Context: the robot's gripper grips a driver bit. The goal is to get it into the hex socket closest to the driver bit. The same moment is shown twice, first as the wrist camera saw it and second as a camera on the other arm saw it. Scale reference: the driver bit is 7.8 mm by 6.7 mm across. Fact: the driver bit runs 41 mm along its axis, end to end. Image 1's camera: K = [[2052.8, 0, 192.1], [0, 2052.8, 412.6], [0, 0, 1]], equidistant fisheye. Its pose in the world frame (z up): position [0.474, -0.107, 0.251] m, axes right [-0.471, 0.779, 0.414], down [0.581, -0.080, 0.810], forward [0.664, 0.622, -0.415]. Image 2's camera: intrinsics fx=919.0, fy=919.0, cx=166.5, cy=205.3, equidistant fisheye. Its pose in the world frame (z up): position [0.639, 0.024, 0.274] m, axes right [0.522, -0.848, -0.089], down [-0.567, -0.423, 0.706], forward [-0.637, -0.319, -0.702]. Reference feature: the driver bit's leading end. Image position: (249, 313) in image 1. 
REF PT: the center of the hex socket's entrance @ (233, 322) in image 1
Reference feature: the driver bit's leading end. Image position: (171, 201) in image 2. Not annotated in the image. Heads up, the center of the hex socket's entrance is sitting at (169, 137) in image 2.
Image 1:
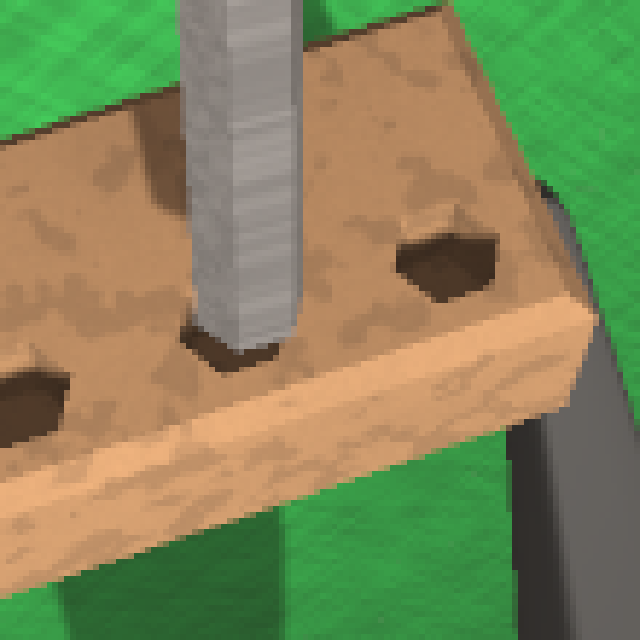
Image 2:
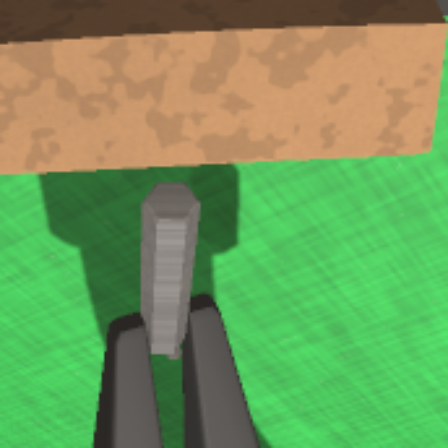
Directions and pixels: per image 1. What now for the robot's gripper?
Tilt the driver bit's back end 16° to the near side, pivoting on its tip. Move the driver bit 1.1 mm left and 3.0 mm to the far side. Then guide it straight in.
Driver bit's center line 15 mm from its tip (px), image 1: (245, 160)
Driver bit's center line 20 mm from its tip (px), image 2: (166, 276)
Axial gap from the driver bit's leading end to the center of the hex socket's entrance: 8.1 mm
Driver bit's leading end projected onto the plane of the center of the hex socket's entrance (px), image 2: (167, 152)
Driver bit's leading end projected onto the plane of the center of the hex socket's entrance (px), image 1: (250, 359)
